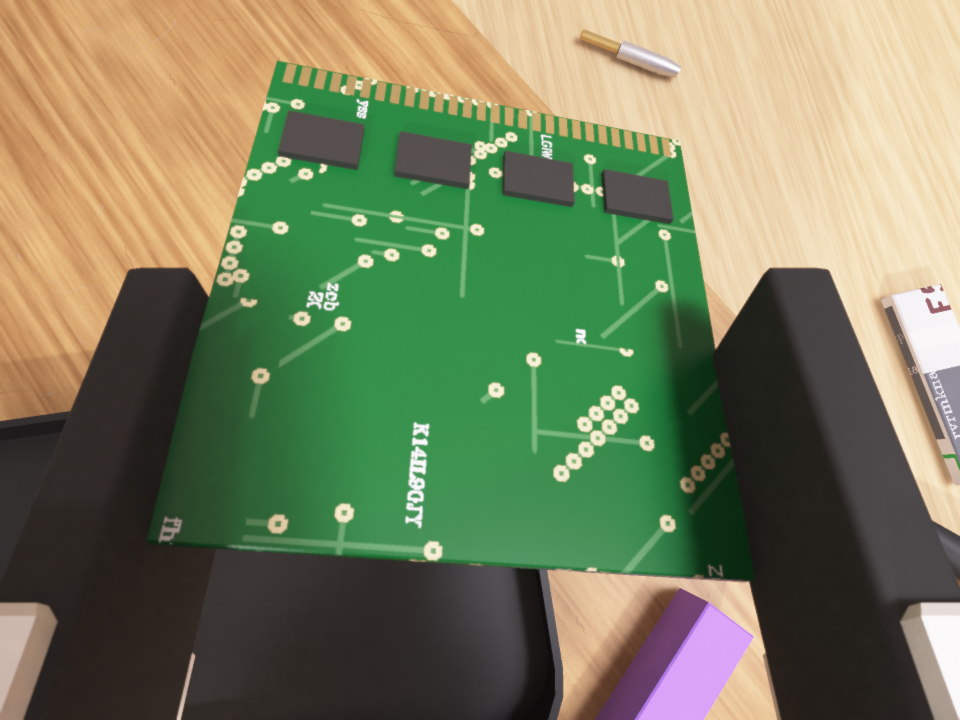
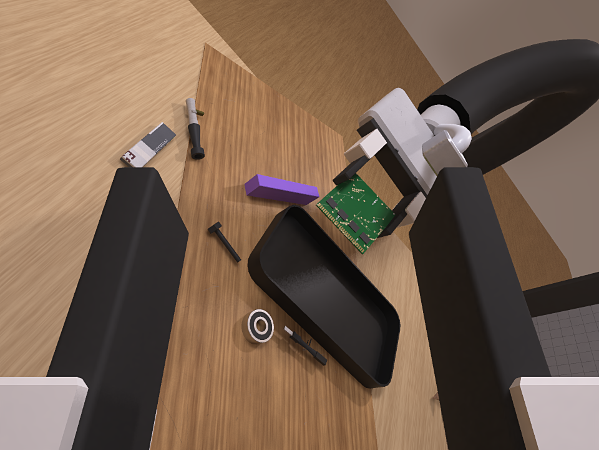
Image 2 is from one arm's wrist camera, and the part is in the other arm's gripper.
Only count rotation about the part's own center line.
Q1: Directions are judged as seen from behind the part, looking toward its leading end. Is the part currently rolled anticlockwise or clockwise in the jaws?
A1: Clockwise
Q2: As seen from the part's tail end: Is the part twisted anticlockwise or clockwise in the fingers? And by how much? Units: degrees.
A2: Clockwise, 12°
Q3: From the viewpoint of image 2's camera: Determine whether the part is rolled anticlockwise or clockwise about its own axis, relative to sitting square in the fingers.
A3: Anticlockwise
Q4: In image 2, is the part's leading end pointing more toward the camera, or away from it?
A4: Toward
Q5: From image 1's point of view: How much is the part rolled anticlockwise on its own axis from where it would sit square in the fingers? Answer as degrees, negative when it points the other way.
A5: -12
